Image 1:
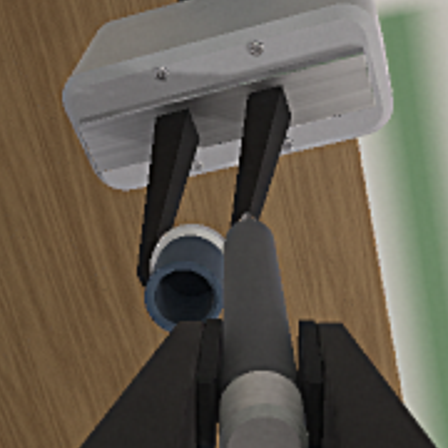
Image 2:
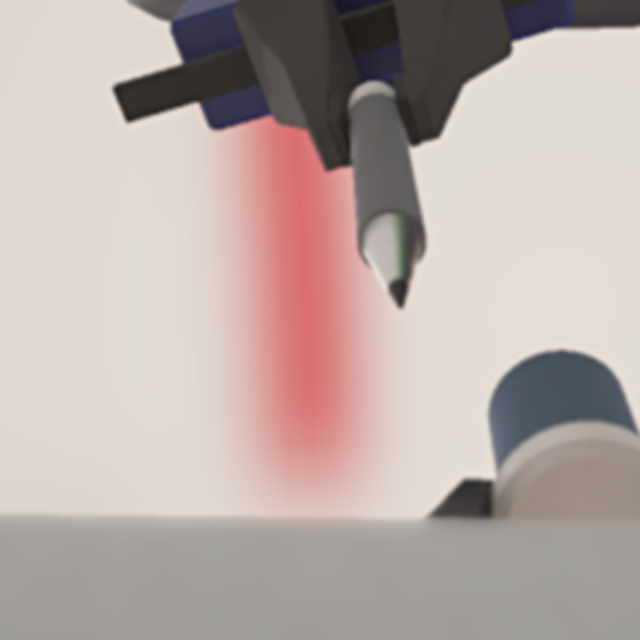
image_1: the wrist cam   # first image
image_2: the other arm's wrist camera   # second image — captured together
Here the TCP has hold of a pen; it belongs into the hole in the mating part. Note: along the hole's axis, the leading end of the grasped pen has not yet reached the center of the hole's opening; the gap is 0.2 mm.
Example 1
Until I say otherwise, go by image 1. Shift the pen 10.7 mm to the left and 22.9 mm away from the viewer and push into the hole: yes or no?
No. Swing the pen's rear end 2° to the left, pivoting on its leading end. Then make that move, and push it straight in.
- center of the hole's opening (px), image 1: (183, 299)
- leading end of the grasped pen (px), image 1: (247, 213)
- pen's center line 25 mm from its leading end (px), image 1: (249, 246)
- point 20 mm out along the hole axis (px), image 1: (174, 332)
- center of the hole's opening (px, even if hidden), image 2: (557, 411)
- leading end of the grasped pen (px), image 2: (400, 306)
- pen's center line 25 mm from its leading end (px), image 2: (391, 238)
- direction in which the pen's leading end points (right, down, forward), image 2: [0.16, 0.39, -0.91]
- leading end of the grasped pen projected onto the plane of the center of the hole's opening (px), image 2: (400, 306)
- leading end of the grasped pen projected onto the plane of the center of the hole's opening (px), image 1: (247, 213)
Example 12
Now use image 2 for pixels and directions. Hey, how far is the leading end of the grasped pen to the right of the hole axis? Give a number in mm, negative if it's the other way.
-17.5
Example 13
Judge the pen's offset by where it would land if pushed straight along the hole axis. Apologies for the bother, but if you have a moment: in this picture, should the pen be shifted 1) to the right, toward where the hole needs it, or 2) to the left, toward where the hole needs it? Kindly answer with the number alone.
1
